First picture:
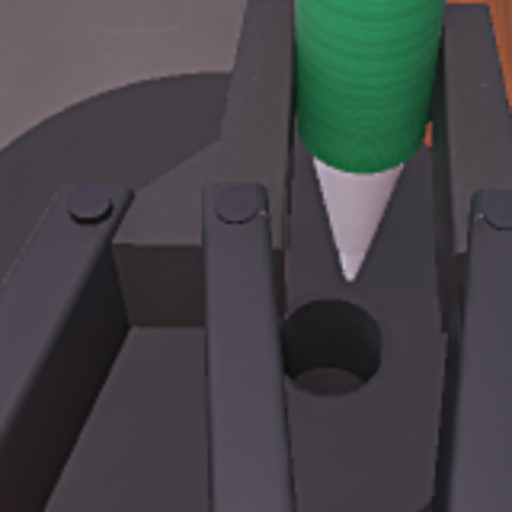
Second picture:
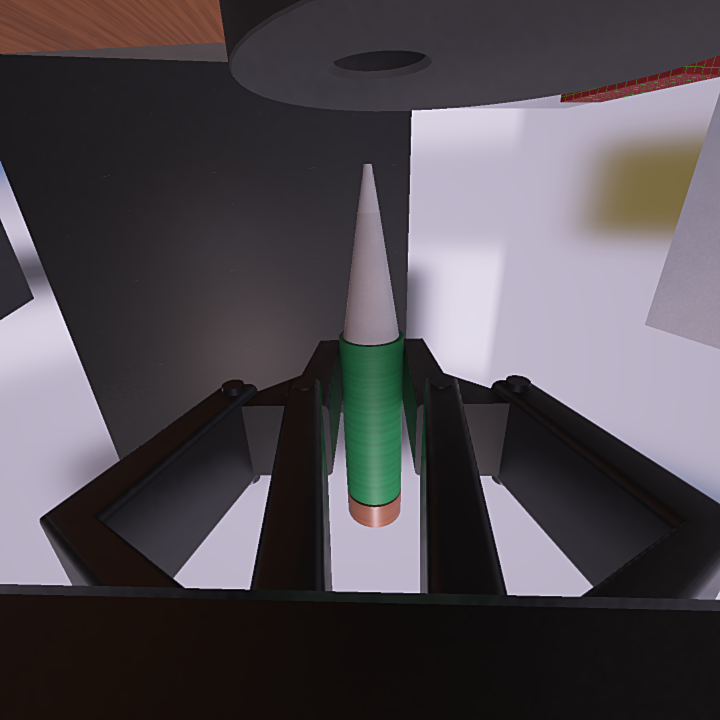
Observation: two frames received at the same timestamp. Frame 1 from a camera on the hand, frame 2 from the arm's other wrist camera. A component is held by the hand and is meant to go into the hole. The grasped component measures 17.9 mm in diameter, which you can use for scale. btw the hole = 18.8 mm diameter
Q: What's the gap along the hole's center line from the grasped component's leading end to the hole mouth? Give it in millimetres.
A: 17.6 mm
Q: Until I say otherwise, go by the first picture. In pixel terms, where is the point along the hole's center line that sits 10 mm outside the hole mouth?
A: (332, 312)
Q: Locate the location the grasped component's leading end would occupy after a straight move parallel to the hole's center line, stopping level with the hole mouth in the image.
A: (346, 329)
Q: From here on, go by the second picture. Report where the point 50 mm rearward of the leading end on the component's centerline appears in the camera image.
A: (371, 360)
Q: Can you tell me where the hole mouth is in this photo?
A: (379, 66)
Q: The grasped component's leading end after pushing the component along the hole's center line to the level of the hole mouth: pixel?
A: (365, 70)
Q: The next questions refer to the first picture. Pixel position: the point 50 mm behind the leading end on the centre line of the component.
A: (364, 83)
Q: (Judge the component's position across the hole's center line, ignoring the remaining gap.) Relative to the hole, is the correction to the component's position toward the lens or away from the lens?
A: Toward the lens
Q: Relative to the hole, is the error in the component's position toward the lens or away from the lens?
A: Away from the lens
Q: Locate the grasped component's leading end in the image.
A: (350, 275)
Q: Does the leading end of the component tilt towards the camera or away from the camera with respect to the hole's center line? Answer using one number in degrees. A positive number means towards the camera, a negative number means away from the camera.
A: -3
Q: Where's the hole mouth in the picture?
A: (330, 342)
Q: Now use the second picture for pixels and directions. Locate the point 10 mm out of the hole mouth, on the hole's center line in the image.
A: (379, 123)
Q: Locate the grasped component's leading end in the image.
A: (367, 164)
